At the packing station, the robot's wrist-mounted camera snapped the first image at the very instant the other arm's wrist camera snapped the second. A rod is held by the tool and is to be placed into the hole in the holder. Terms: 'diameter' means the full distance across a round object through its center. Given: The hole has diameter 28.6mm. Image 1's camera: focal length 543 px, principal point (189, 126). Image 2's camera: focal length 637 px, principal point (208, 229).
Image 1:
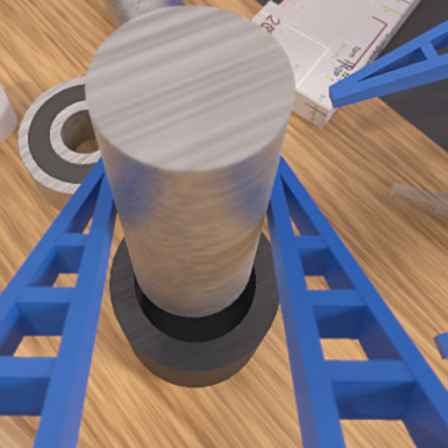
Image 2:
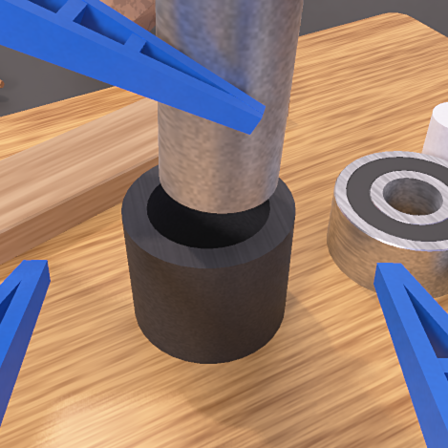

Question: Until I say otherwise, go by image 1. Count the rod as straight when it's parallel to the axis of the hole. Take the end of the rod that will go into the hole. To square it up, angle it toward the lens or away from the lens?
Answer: Away from the lens

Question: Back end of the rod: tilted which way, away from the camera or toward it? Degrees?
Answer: Away from the camera, 3°

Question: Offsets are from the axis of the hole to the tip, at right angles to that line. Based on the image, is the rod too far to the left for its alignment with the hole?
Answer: Yes

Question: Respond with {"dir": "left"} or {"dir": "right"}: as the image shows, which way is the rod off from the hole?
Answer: {"dir": "left"}

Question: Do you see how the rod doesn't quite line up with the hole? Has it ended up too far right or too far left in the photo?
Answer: It's ended up too far left.

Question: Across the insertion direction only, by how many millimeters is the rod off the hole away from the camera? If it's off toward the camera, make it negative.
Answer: +2.3 mm

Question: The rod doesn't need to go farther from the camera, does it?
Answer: No, it doesn't.

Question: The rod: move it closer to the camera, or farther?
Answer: Closer
